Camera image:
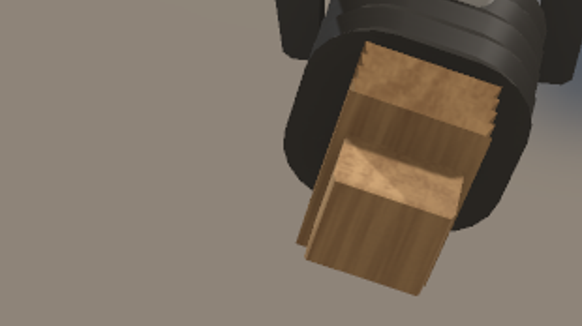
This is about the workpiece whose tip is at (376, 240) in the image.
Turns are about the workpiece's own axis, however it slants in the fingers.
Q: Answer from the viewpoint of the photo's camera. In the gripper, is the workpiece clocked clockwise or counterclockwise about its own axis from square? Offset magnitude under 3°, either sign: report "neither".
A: clockwise
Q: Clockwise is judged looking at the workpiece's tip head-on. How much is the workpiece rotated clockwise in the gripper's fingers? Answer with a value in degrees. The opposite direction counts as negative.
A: 17
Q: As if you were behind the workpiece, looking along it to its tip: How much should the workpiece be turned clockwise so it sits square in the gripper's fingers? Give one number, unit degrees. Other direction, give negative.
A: 17
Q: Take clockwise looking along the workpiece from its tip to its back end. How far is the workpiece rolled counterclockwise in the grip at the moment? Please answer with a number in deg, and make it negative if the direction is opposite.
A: -17
